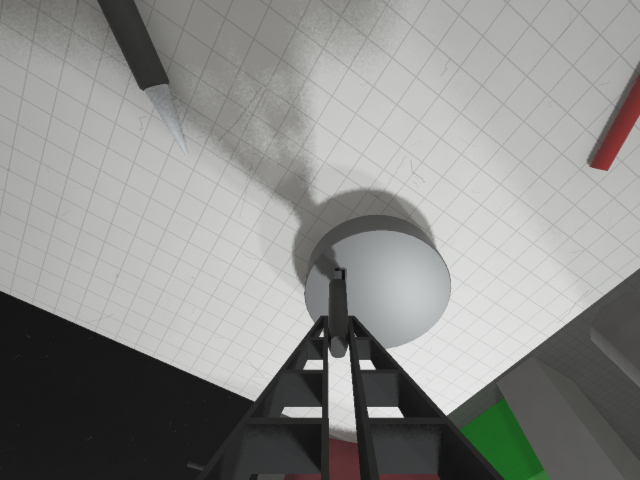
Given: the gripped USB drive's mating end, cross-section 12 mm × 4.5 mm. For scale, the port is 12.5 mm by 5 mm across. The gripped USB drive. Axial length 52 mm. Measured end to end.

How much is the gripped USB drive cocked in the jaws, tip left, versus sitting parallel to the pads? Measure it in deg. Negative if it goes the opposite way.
-1.3
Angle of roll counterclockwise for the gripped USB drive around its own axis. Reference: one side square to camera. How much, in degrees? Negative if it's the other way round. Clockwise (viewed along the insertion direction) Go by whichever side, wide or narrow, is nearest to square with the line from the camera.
-1.6
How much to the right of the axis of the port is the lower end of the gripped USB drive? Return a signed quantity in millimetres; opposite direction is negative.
-1.9
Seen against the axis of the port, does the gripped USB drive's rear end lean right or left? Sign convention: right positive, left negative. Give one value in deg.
0.0
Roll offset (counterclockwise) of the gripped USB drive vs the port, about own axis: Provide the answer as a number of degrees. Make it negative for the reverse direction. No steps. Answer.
0.0
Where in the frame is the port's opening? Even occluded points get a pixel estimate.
[340, 278]
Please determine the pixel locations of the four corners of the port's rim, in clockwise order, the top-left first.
[336, 269], [345, 269], [344, 287], [336, 287]
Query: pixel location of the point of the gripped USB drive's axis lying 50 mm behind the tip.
[338, 343]
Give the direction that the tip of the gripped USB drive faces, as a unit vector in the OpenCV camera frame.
[0.02, -0.44, 0.90]
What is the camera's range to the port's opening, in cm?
18.0 cm
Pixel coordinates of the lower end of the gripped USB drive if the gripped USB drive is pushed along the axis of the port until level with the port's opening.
[337, 277]
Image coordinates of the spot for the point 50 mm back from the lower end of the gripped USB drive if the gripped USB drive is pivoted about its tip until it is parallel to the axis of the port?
[338, 343]
